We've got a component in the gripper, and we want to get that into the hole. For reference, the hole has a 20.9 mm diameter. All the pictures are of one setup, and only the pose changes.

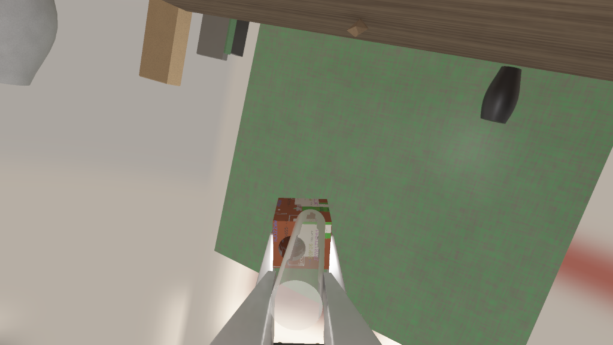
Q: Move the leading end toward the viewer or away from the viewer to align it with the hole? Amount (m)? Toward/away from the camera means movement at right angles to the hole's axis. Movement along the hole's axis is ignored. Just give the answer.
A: Away, 0.0293 m

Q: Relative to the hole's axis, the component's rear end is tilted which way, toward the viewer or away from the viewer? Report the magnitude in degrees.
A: Toward, 5°
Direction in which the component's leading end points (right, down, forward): [0.07, -0.15, 0.99]
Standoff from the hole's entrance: 0.0218 m

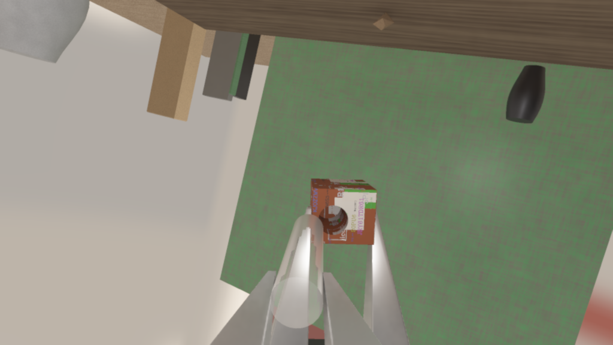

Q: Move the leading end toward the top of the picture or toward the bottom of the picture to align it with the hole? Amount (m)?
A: Up, 0.0048 m

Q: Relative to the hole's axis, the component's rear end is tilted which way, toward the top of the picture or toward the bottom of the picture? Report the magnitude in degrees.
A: 0°
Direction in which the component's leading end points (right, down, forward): [0.06, -0.11, 0.99]

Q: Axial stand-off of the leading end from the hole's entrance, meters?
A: Unclear from nearly end-on: about 0.0000 to 0.0090 m. A side view would settle it.

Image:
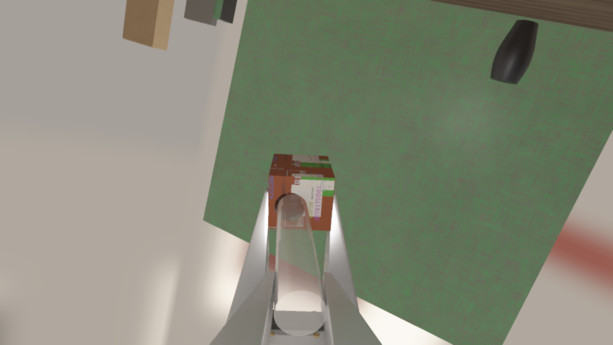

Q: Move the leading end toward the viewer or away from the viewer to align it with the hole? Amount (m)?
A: Toward, 0.0001 m

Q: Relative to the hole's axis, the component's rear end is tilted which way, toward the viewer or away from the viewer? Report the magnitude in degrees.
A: Toward, 2°
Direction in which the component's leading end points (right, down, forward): [-0.06, -0.28, 0.96]
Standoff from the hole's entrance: 0.0010 m

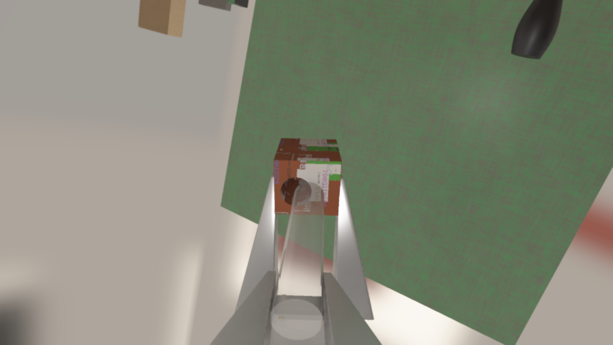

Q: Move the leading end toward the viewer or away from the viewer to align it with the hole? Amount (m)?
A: Toward, 0.0016 m

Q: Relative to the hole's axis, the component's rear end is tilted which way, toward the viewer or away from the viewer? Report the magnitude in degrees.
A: Away, 2°
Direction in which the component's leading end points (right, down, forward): [0.06, -0.38, 0.92]
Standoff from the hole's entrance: 0.0006 m

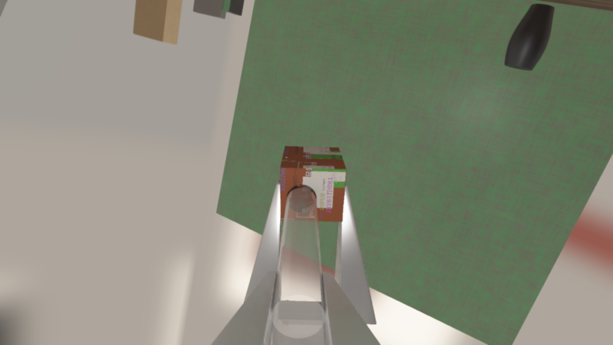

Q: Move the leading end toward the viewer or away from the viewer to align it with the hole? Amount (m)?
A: 0.0000 m

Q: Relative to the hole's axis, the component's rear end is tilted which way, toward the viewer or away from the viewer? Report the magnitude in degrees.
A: 0°
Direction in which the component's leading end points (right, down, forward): [0.01, -0.33, 0.94]
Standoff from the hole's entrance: 0.0044 m

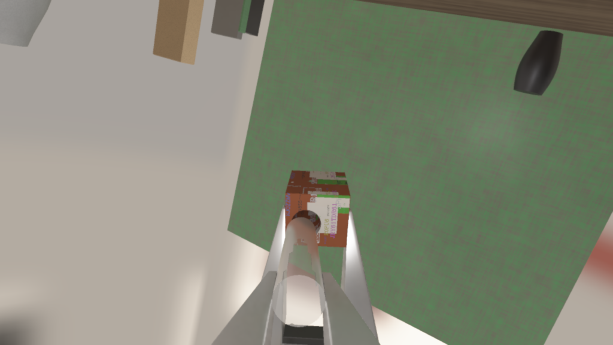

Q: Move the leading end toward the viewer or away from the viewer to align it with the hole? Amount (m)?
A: Toward, 0.0040 m

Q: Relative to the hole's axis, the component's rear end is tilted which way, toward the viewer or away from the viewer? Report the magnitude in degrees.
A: Toward, 12°
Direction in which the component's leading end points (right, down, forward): [0.00, -0.08, 1.00]
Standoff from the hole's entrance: 0.0046 m

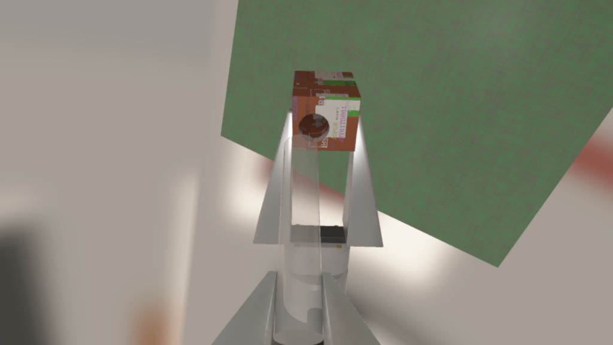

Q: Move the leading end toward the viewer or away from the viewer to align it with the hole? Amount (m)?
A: Away, 0.0005 m

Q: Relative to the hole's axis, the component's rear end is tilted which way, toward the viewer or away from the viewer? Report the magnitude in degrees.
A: Away, 16°
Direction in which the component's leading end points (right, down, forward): [0.00, -0.75, 0.67]
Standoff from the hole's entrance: 0.0271 m
